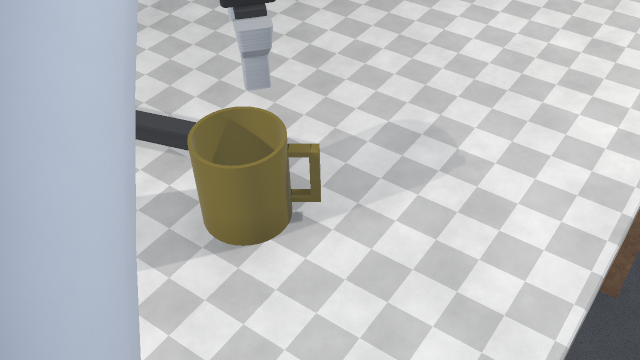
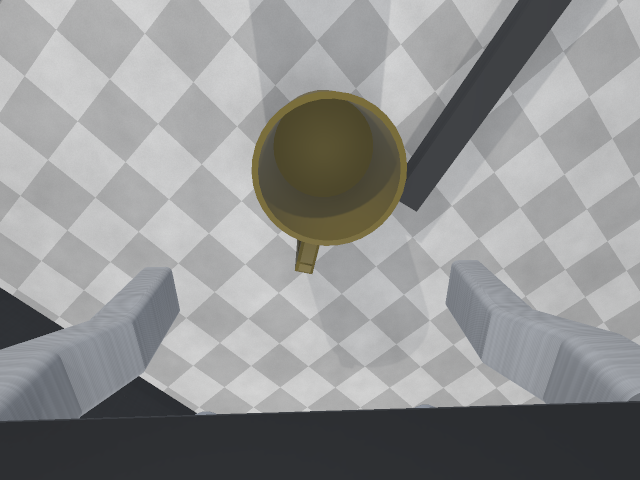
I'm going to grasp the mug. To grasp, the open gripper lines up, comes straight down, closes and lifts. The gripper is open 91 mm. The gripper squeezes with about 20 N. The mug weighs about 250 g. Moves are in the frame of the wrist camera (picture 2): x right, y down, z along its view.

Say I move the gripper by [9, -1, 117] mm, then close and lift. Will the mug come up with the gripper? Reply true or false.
true

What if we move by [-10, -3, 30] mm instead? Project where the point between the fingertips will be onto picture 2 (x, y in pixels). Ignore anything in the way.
[291, 270]

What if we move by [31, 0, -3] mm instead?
[408, 288]

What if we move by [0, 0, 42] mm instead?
[315, 275]

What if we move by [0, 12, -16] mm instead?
[312, 337]
